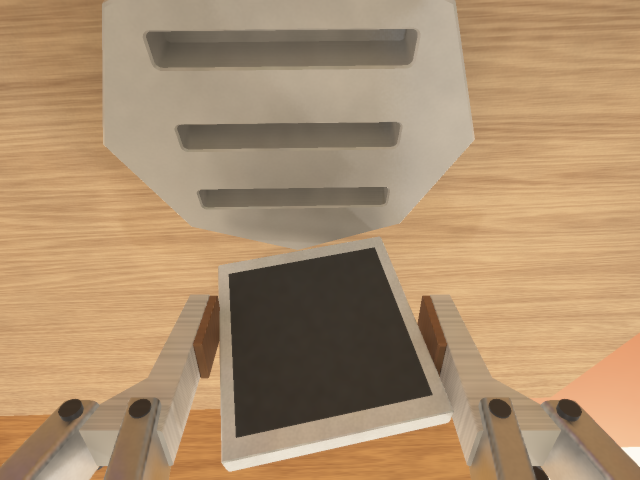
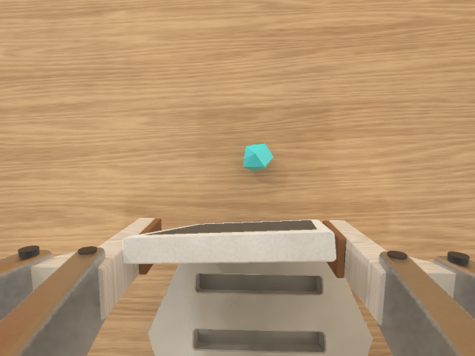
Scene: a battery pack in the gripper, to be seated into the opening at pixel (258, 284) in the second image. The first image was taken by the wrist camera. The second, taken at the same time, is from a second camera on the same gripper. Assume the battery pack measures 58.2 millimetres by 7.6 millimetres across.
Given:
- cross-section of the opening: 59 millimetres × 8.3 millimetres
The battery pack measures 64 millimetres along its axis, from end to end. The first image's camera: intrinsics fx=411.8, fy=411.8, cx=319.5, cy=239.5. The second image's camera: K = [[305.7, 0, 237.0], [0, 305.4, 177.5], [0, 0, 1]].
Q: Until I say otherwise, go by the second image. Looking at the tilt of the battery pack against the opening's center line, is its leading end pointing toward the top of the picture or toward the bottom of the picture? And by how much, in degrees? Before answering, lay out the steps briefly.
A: Leading end at (255, 229)
50 mm back along its center line: (232, 242)
If it were straight, that would be at (259, 220)
The difference has a component of 22.2 px toward the bottom of the picture
At about 3.29 px/mm, that's 22.2 / 3.29 = 6.7 mm
Its rear end leans asin(6.7 / 50) = 8° that way, so its leading end points toward the top of the picture
Answer: Up, 8 deg

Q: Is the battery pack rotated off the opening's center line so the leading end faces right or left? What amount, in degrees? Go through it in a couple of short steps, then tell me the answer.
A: Leading end at (255, 229)
50 mm back along its center line: (232, 242)
If it were straight, that would be at (259, 220)
The difference has a component of 27.5 px left
At about 3.25 px/mm, that's 27.5 / 3.25 = 8.5 mm
Its rear end leans asin(8.5 / 50) = 10° that way, so its leading end points right
Answer: Right, 10 deg

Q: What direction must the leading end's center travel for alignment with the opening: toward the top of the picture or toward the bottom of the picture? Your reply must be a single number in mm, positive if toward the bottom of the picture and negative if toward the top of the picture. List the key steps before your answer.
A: Leading end at (255, 229), opening at (258, 284)
Gap along the axis ≈ 5.5 mm
Pushed straight in, it lands at (255, 230)
Its miss has a component of 53.6 px toward the top of the picture
Scale that way ≈ 2.17 px/mm
Offset = 53.6 / 2.17 = 24.7 mm
Answer: 24.7

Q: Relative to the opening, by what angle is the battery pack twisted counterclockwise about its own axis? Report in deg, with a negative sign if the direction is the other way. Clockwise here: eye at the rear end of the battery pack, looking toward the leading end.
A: 3

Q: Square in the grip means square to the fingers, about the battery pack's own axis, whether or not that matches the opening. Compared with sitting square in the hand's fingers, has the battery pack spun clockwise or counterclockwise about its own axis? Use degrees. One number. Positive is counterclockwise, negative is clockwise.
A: 3
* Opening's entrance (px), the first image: (294, 198)
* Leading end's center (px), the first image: (301, 257)
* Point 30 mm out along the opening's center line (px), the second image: (261, 293)
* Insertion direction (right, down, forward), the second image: [0.03, 0.23, 0.97]
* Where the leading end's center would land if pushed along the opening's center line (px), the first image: (301, 244)

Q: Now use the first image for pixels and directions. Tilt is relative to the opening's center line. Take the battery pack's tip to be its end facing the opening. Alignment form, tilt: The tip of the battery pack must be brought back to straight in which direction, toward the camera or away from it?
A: The tip must be brought back 9° toward the camera.

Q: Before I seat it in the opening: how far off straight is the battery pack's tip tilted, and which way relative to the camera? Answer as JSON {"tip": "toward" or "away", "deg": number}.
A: {"tip": "away", "deg": 9}
